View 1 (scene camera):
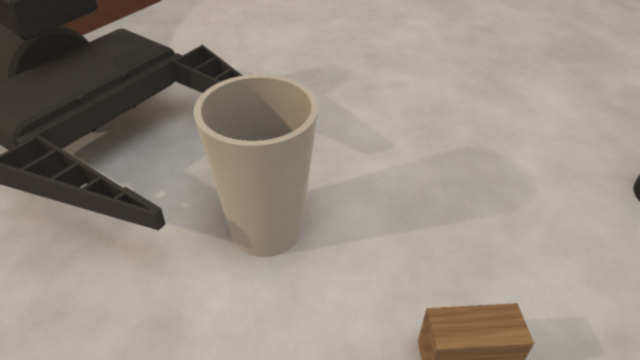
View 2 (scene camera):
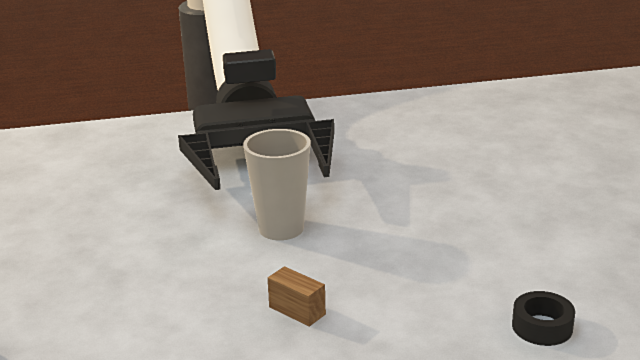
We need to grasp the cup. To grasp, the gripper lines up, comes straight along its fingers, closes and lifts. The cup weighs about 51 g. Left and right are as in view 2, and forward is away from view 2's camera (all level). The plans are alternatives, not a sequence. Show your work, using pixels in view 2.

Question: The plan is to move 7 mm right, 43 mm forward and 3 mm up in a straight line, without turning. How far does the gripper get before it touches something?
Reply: Path of the gripper's tip: (272, 177) to (280, 155)
Height above the table: 46 mm to 48 mm
Nothing is in the way.
Answer: All the way

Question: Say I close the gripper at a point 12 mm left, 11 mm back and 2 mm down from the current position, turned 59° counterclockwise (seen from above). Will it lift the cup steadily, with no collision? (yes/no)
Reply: Open fingertips: (238, 210) and (279, 162)
Their height above the table: 44 mm
Way in: clear.
The fingers overlap it by 6 mm from their tips.
They meet a corner or a slope.
That's too steep for friction to hold.
Answer: no
